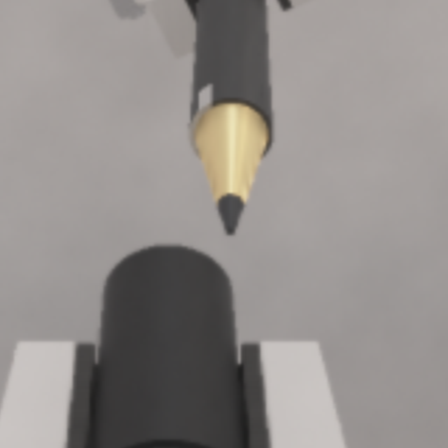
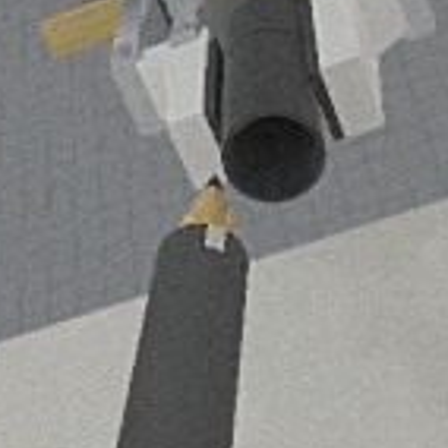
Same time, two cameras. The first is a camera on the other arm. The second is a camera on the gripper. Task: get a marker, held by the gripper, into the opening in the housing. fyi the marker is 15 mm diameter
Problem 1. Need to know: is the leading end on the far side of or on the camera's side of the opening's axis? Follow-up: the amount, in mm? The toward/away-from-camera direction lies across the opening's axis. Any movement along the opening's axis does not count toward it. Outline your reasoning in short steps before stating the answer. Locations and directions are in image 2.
Image 2: leading end at (215,178), opening at (273,157)
Image 1: leading end at (230,231), opening at (168,297)
Let g be the gap along the axis, d the offset away from image 2's camera, and s the offset to the right in image 2
s ≈ -10.8 mm
In image 2 it looks 3.2 mm out along the axis: 0.45 g + 0.89 d + 0.04 s = 3.2
In image 1 it looks 10.2 mm out along the axis: 0.62 g - 0.73 d - 0.28 s = 10.2
Solving: g = 10.3 mm, d = -1.1 mm
Final answer: camera's side, 1.1 mm

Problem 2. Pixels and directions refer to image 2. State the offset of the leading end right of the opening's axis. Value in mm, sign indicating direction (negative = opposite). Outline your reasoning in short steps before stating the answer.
Leading end at (215,178), opening at (273,157)
Gap along the axis ≈ 10.4 mm
Pushed straight in, it lands at (215,152)
Its miss has a component of 57.6 px left
Scale that way ≈ 5.34 px/mm
Offset = 57.6 / 5.34 = 10.8 mm
Final answer: -10.8

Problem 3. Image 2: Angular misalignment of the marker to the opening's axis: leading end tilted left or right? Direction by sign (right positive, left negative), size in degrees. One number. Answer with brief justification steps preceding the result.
Leading end at (215,178)
50 mm back along its center line: (191,337)
If it were straight, that would be at (209,337)
The difference has a component of 18.6 px left
At about 6.78 px/mm, that's 18.6 / 6.78 = 2.7 mm
Its rear end leans asin(2.7 / 50) = 3° that way, so its leading end points right
Final answer: 3

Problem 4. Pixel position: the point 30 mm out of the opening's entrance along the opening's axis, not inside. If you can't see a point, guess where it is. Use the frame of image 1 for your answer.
(168,189)

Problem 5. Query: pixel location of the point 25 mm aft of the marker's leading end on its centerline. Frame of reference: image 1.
(230,147)

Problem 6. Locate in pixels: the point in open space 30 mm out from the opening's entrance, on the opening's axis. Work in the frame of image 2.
(277,238)

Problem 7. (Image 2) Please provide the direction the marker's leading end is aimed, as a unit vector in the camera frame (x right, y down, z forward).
[0.11, -0.53, 0.84]

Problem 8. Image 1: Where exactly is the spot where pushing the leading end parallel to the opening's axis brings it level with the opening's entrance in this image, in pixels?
(233,271)
